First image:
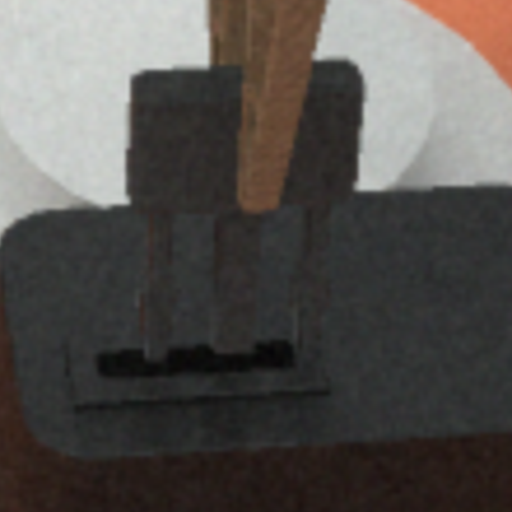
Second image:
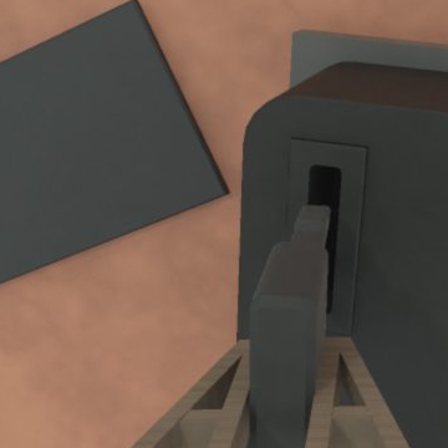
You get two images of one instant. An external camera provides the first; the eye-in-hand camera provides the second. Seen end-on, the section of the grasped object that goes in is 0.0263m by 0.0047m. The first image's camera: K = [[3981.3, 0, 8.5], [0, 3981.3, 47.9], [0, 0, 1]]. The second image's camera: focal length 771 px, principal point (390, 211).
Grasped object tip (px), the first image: (229, 345)
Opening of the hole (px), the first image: (195, 360)
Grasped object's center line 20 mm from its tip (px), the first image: (238, 224)
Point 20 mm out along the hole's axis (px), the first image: (205, 252)
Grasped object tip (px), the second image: (314, 271)
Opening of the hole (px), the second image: (321, 241)
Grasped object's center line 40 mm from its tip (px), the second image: (284, 400)
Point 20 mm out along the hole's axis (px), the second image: (292, 286)
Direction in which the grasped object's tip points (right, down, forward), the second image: [0.00, -0.32, 0.95]
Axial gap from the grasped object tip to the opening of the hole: 2.7 mm
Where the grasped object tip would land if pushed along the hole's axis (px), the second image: (317, 265)
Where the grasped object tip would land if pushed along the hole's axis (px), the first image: (228, 359)
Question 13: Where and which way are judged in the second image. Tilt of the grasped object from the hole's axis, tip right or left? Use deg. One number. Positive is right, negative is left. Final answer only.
-8
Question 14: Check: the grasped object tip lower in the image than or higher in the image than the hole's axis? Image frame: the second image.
Lower
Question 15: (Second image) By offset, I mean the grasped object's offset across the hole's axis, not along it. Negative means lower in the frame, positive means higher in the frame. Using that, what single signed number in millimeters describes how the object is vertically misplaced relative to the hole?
-4.4 mm
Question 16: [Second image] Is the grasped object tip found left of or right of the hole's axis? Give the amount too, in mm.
Left, 0.7 mm
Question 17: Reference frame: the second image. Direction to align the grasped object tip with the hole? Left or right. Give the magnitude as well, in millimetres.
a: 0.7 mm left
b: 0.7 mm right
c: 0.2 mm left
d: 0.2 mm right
b
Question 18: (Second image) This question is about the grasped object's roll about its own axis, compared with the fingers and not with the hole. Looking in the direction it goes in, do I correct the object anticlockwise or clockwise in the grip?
anticlockwise
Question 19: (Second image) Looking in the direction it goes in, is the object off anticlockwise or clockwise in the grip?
clockwise
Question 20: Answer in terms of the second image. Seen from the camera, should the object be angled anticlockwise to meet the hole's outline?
No
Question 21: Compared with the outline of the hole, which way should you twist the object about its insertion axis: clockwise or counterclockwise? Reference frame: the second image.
Twist it clockwise.
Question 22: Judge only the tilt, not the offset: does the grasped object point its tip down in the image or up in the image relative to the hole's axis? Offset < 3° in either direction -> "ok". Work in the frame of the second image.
ok
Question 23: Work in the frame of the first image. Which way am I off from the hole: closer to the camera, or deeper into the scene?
Deeper into the scene.
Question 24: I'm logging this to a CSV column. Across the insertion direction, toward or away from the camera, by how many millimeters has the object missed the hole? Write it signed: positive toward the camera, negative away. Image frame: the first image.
-0.7
